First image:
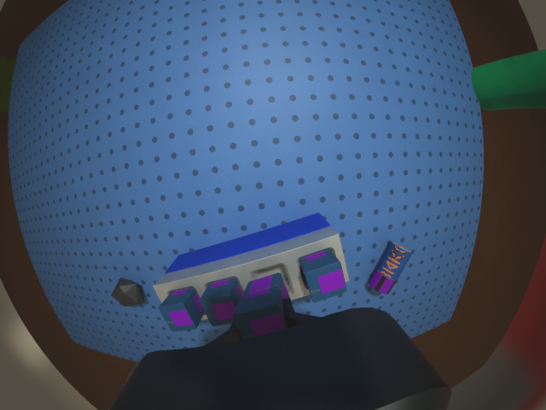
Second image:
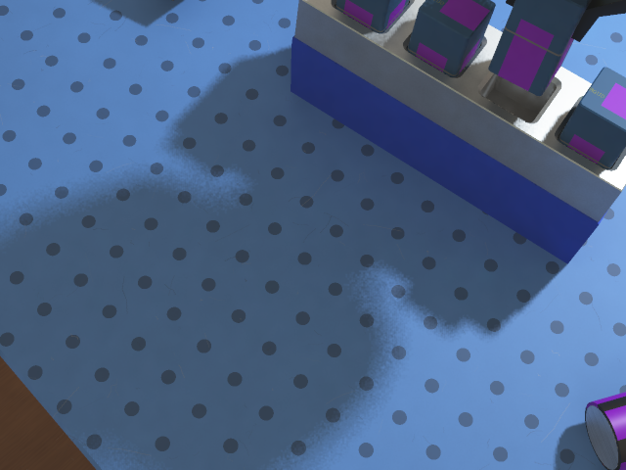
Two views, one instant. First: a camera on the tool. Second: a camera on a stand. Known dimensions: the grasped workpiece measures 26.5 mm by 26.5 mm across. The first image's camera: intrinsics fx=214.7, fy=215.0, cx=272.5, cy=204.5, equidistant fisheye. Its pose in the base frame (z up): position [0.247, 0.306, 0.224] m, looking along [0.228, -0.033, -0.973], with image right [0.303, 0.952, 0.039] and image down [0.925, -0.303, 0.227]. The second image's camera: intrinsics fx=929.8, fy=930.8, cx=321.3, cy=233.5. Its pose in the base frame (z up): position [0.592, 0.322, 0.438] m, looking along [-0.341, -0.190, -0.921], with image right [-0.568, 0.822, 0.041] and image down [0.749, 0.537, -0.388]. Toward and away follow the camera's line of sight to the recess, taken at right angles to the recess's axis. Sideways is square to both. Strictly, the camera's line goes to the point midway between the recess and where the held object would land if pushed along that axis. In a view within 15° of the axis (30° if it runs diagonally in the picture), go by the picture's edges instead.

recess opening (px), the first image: (271, 283)
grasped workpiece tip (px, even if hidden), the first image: (269, 292)
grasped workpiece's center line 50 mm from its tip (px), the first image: (262, 327)
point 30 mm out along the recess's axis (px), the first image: (272, 303)
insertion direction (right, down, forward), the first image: [0.00, -0.12, 0.99]
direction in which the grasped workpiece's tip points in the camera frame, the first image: [0.06, -0.02, 1.00]
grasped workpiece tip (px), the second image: (524, 67)
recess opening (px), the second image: (520, 87)
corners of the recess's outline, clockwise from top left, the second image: (508, 53), (559, 83), (532, 122), (479, 90)
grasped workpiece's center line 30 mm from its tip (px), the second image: (547, 16)
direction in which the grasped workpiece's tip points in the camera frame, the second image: [-0.14, 0.57, 0.81]
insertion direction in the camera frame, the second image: [-0.10, 0.47, 0.88]
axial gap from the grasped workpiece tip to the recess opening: 13 mm
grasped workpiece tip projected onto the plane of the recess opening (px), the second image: (516, 84)
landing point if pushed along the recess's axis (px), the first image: (269, 284)

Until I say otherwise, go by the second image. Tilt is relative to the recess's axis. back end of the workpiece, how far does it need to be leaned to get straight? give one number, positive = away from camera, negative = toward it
-6.9°

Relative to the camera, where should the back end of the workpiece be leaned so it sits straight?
Toward the camera

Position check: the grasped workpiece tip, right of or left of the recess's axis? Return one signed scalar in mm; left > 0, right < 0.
+2

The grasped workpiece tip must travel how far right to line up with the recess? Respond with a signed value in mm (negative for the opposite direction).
+2

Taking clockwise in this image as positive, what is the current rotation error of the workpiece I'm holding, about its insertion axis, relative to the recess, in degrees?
-2.3°

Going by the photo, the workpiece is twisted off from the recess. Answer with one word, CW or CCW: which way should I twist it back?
CW

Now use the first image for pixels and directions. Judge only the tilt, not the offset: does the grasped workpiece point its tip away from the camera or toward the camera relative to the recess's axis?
away

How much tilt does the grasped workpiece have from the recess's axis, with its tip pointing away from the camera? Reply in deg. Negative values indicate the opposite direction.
+5.7
